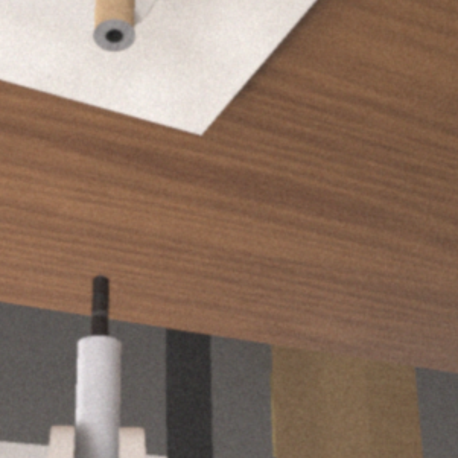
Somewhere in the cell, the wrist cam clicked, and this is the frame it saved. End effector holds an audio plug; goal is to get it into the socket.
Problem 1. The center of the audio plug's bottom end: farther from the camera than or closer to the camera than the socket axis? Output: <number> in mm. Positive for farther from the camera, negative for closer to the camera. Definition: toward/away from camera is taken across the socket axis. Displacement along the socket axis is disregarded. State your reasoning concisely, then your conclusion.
Tip at [101, 277], socket at [114, 35]
Gap along the axis ≈ 51.4 mm
Pushed straight in, it lands at [105, 60]
Its miss has a component of 24.5 px farther from the camera
Scale that way ≈ 3.49 px/mm
Offset = 24.5 / 3.49 = 7.0 mm
So: 7.0
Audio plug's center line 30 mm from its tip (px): [97, 423]
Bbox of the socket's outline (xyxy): [105, 28, 123, 42]
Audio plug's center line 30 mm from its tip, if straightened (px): [97, 423]
